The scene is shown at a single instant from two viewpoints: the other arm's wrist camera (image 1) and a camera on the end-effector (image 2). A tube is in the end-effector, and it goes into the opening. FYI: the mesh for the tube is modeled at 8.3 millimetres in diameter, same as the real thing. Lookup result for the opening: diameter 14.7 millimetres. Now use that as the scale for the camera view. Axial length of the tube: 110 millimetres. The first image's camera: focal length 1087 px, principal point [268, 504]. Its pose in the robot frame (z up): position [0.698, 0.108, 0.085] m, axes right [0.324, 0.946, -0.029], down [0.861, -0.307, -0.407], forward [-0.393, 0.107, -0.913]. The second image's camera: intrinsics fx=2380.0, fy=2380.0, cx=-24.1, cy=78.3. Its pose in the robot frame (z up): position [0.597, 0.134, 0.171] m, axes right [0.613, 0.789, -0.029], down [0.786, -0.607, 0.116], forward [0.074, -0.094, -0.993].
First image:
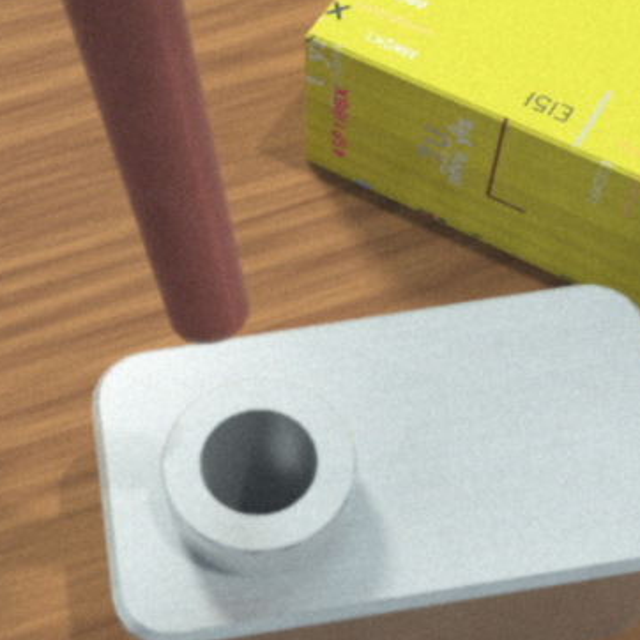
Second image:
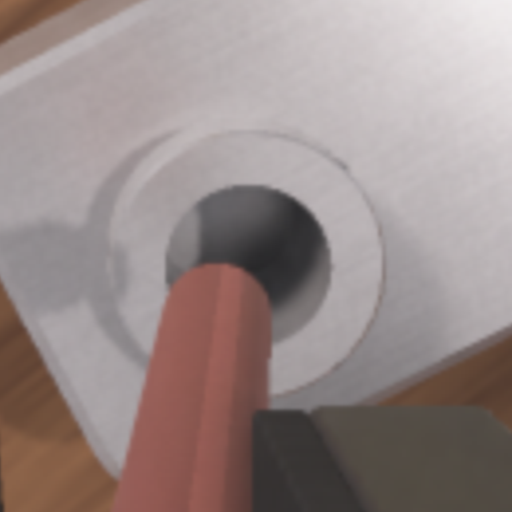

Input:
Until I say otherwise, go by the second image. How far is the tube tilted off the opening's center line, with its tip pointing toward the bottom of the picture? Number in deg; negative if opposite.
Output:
1
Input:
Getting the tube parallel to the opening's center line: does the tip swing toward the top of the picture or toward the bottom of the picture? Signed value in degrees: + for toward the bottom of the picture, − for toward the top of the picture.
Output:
-1
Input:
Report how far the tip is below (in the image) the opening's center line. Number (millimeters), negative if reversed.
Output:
-1.7
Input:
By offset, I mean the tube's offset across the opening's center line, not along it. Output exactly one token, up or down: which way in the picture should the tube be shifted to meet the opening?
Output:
down
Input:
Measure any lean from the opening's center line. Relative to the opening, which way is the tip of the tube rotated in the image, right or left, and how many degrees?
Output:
Right, 6 degrees
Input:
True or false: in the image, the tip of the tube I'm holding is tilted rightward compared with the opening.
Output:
True
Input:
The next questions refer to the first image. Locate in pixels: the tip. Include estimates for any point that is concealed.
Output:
[209, 311]
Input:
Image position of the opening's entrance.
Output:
[258, 461]
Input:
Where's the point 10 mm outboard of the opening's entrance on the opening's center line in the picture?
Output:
[255, 422]
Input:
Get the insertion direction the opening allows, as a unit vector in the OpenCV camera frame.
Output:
[0.03, 0.41, 0.91]
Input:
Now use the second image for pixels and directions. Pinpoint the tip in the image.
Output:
[216, 317]
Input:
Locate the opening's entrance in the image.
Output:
[248, 267]
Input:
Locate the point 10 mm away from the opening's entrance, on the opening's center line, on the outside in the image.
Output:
[258, 290]
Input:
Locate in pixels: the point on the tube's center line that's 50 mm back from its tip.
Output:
[192, 498]
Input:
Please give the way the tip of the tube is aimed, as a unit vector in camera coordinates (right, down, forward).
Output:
[0.13, -0.10, 0.99]
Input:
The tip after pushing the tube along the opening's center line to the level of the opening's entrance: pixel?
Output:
[194, 248]
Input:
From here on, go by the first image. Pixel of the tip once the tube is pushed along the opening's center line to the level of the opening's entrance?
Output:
[226, 439]
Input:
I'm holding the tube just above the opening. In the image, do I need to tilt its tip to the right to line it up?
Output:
No
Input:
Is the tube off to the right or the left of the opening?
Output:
It's off to the left.
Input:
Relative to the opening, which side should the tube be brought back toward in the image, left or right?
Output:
Right
